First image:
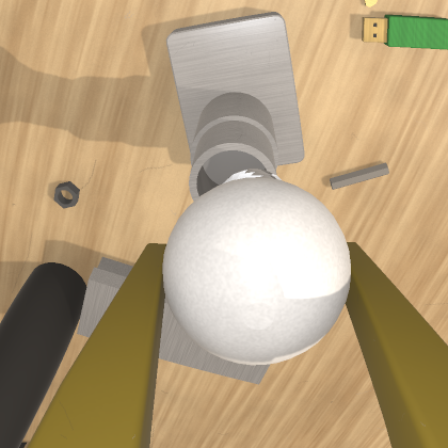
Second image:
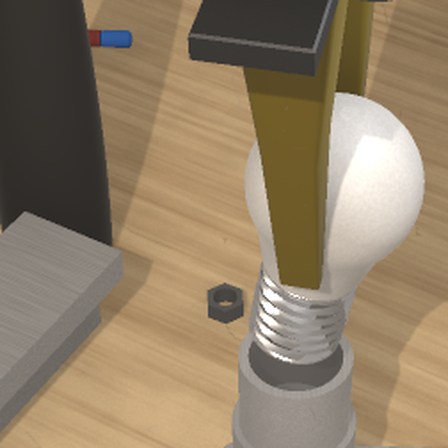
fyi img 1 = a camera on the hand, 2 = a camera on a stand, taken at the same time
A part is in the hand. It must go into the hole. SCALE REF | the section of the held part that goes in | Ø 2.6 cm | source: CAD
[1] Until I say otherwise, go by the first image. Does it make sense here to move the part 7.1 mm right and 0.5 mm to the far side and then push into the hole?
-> Not yet. That move goes the wrong way. Swing the part's rear end 9.6° to the far side, pivoting on its leading end. Shift the part 7.1 mm left and 0.5 mm to the far side. Then slide it straight in.
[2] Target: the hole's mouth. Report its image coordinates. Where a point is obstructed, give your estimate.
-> [233, 184]
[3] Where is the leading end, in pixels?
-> [253, 204]
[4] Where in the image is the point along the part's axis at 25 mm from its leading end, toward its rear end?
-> [254, 229]
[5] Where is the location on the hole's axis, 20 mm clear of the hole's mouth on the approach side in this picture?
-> [232, 209]
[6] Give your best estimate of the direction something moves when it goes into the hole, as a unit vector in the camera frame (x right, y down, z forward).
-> [0.06, -0.42, 0.91]
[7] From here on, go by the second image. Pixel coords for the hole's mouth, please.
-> [295, 355]
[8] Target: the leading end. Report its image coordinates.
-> [294, 330]
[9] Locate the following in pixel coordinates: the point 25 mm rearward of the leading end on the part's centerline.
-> [311, 266]
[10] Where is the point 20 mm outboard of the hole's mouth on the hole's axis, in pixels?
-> [297, 305]
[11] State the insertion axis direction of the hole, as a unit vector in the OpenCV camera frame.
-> [-0.01, 0.69, 0.72]
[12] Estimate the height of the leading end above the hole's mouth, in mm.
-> 17.4 mm
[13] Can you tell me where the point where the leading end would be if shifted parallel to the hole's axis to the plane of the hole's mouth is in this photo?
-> [293, 374]
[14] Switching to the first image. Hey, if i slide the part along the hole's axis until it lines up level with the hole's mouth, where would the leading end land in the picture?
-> [252, 183]
